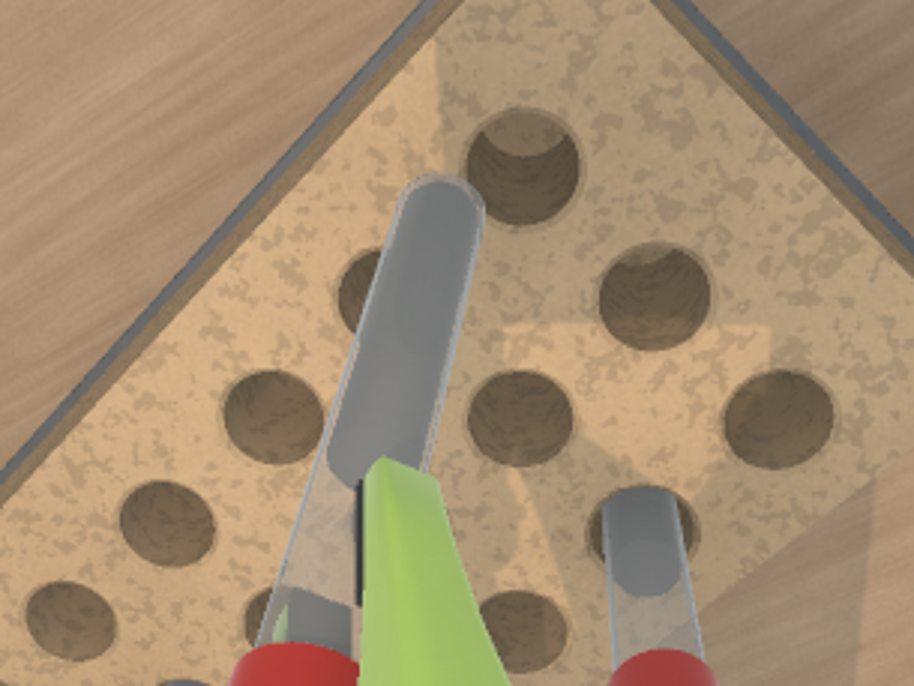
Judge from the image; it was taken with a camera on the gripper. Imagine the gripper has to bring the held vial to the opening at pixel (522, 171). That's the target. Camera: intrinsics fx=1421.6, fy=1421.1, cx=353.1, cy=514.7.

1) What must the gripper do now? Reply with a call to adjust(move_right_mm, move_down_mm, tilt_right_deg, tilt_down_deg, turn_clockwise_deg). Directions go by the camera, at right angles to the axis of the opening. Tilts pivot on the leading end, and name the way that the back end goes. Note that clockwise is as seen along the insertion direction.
adjust(9.1, -2.5, 4, -15, 0)
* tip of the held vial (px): (442, 208)
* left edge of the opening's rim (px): (465, 170)
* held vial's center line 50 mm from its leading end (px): (365, 485)
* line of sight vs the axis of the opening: 14 deg
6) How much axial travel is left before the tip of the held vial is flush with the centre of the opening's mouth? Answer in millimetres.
Can't tell exactly from nearly end-on: about 1 to 20 mm. A side view would settle it.
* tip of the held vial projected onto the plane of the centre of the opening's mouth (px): (447, 189)
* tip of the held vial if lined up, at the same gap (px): (521, 190)
